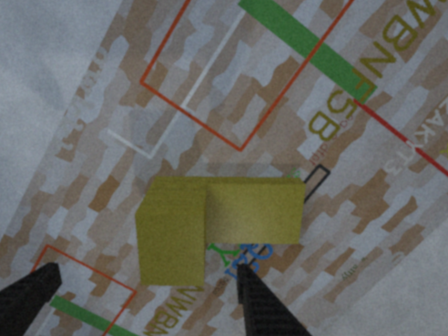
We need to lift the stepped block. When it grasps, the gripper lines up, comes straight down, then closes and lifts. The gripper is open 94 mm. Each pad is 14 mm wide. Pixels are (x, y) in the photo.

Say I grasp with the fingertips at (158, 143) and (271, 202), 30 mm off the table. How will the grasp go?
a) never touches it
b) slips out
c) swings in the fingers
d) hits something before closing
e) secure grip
a
